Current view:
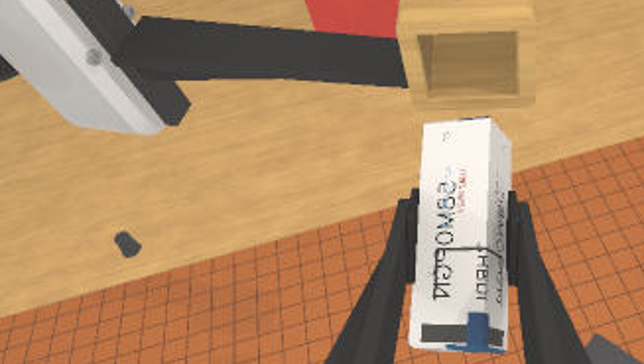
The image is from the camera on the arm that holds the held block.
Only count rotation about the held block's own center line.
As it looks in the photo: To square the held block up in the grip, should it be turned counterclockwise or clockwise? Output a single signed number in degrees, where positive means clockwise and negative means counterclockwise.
21.2
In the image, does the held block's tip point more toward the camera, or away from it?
Away
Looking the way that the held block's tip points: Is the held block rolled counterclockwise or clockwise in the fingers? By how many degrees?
Counterclockwise, 21.2°
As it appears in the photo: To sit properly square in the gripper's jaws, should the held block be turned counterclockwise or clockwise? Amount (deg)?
Clockwise, 21.2°
